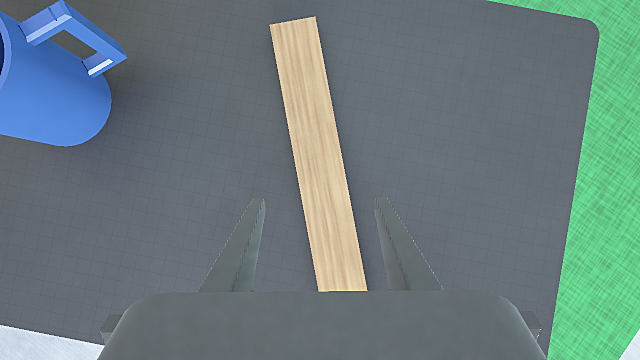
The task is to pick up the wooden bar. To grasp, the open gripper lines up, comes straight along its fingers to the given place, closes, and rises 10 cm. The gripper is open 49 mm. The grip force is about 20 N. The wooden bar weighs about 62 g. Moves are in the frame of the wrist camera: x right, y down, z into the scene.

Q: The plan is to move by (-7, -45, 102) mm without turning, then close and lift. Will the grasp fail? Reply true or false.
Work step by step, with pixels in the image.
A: Open fingertips: (275, 132) and (344, 131)
Their height above the table: 20 mm
Way in: clear.
Between the pads: nothing. They close 6 mm short of it.
Answer: true

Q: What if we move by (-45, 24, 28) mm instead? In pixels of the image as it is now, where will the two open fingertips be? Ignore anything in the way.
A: (187, 247) and (281, 246)

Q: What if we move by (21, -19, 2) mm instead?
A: (312, 162) and (419, 161)
